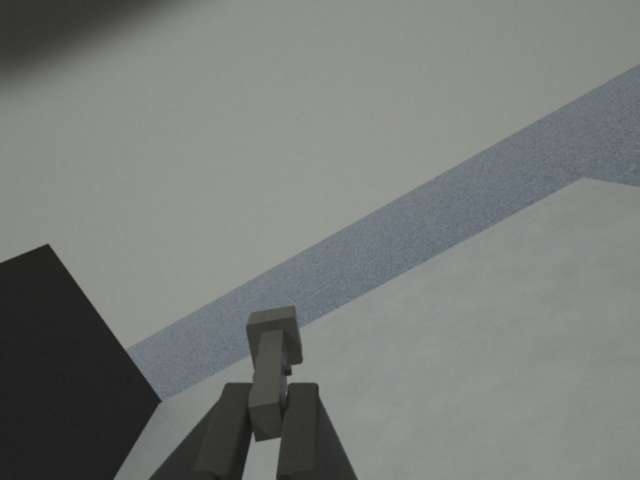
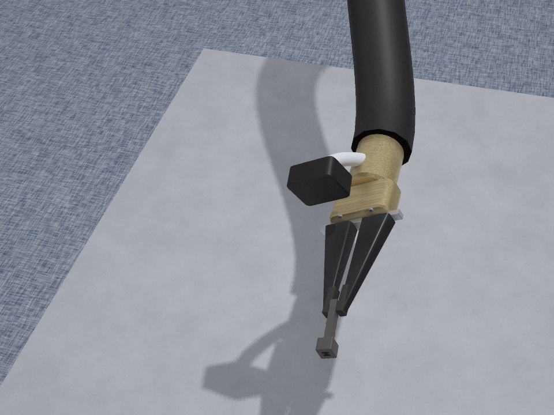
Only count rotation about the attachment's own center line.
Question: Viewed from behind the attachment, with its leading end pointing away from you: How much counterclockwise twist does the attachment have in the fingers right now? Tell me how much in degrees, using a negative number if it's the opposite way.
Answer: +9
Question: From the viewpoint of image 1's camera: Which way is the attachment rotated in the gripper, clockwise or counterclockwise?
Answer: Counterclockwise
